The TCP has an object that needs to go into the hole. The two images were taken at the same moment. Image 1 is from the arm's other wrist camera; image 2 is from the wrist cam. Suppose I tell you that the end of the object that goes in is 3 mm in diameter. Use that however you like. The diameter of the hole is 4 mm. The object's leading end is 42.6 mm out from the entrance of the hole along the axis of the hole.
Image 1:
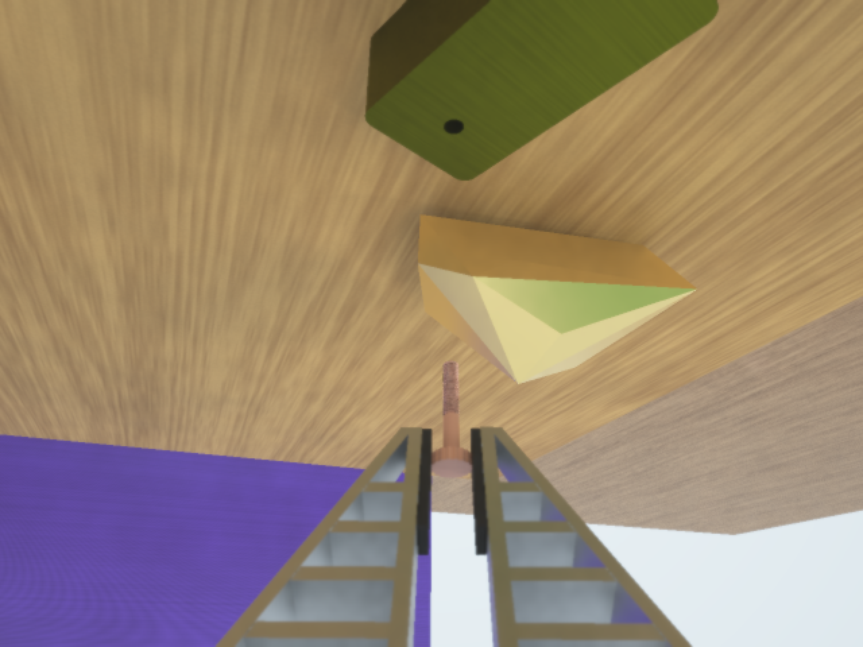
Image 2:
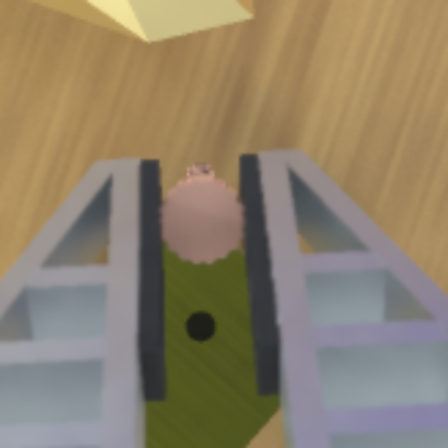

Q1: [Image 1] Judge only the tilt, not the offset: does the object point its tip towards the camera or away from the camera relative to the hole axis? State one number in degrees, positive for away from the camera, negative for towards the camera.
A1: +12
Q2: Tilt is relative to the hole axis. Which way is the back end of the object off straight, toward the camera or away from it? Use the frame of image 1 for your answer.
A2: Toward the camera, by 12°.
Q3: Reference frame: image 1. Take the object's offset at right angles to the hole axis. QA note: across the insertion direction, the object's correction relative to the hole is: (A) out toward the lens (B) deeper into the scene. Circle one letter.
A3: A
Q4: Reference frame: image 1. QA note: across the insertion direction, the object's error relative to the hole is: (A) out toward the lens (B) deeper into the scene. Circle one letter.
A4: B
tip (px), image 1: [450, 364]
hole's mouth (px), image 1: [453, 126]
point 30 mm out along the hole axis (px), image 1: [455, 257]
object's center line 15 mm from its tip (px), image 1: [451, 434]
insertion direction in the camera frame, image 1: [0.01, -0.89, 0.45]
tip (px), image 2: [199, 177]
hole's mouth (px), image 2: [200, 326]
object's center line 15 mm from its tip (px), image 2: [201, 206]
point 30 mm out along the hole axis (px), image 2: [200, 346]
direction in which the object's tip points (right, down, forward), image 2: [0.00, -0.22, 0.98]
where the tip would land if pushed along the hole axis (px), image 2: [200, 190]
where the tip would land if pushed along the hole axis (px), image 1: [449, 185]
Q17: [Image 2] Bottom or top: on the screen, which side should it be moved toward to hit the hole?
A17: bottom
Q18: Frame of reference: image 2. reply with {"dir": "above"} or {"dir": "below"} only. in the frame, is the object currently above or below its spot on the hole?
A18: {"dir": "above"}
